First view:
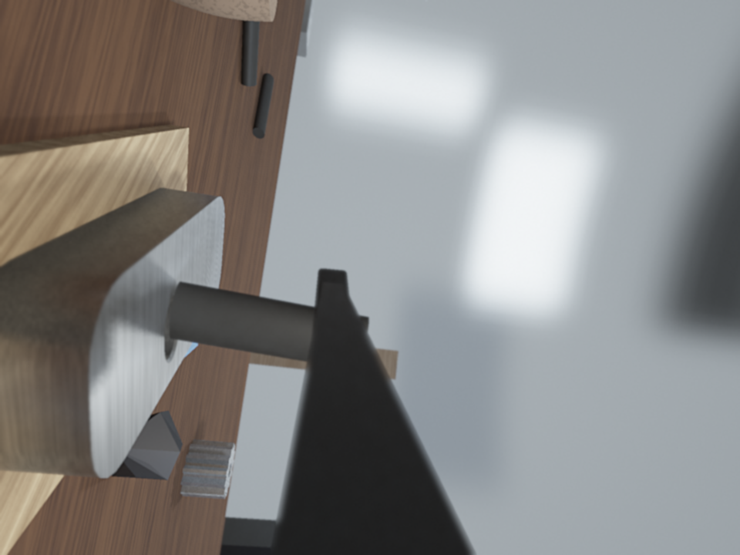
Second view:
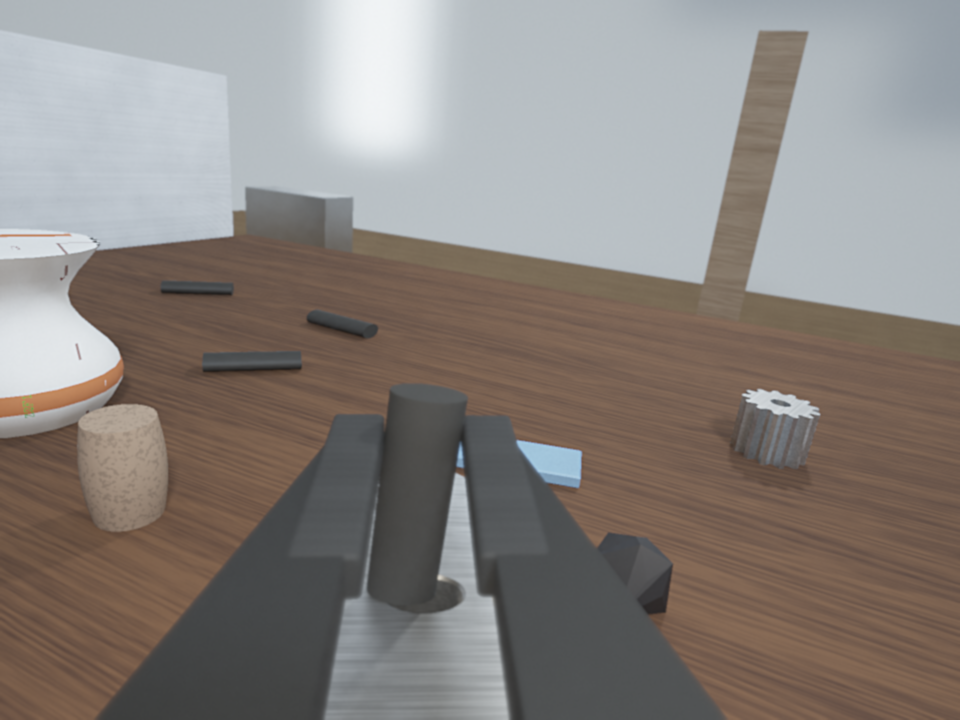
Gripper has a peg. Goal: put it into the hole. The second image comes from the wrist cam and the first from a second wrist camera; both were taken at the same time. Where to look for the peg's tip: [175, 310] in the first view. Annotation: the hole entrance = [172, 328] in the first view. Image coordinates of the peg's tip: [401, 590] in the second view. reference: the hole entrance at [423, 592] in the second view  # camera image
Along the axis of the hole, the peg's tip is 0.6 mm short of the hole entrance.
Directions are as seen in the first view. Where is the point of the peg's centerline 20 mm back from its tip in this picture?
[261, 325]
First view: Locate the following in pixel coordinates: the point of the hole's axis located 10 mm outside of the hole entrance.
[215, 333]
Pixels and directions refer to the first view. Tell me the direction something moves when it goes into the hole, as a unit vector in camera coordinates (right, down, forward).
[-0.98, -0.14, -0.13]
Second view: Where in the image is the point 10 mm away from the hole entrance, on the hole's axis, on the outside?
[427, 553]
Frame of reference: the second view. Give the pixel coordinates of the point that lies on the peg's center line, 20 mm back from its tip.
[412, 509]
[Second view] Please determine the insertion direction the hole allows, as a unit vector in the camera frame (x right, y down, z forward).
[-0.09, 0.94, 0.33]
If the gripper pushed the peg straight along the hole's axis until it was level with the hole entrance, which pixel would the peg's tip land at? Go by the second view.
[401, 592]
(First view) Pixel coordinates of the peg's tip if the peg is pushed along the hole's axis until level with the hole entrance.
[173, 310]
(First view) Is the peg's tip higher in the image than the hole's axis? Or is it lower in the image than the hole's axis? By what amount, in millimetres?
4 mm higher
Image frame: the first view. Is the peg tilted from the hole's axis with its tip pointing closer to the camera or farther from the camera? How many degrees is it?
2 degrees closer
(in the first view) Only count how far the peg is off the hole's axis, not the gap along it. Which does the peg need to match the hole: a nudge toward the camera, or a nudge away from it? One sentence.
It needs a nudge away from the camera.
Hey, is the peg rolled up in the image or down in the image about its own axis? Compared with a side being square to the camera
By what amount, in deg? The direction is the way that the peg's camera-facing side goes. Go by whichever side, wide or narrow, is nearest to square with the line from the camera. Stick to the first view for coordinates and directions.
27 degrees down
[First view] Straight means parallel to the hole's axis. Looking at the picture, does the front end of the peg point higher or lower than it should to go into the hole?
higher
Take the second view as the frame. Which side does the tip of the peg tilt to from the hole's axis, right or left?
left
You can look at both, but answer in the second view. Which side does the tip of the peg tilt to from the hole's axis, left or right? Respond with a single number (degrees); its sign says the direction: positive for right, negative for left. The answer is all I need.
-4
